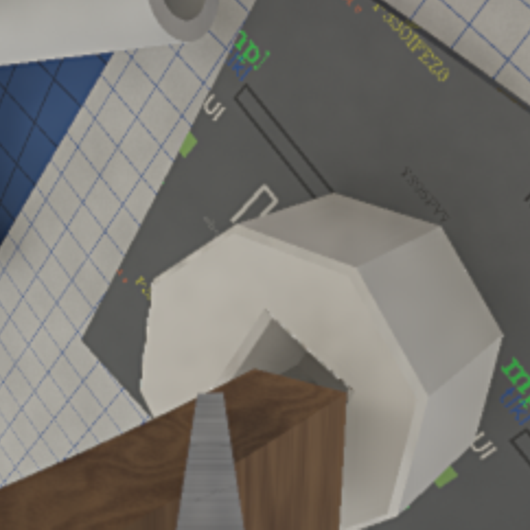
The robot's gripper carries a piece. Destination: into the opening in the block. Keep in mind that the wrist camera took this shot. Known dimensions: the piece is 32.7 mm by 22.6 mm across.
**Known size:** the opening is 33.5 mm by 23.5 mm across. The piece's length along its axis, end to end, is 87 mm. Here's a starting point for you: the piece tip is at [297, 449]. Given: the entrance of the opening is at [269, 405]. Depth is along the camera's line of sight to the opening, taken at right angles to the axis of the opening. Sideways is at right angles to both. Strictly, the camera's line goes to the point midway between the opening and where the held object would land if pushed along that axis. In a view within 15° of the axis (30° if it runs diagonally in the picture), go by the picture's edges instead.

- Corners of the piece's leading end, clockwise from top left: [255, 367], [347, 391], [340, 528], [252, 498]
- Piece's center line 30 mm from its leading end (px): [208, 506]
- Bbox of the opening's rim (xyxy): [203, 319, 344, 484]
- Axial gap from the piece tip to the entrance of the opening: 8.4 mm
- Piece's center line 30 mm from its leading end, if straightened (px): [208, 506]
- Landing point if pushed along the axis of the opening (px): [319, 434]
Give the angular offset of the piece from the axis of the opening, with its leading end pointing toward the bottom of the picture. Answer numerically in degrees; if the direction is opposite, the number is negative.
0
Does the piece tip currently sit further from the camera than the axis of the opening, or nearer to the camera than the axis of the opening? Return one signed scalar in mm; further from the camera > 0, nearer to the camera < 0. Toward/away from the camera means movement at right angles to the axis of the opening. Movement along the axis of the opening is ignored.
-7.3
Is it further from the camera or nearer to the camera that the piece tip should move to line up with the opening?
Further
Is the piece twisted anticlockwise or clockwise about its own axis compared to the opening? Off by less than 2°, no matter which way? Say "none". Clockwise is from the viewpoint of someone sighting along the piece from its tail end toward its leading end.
Anticlockwise
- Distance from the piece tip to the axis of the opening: 13.7 mm
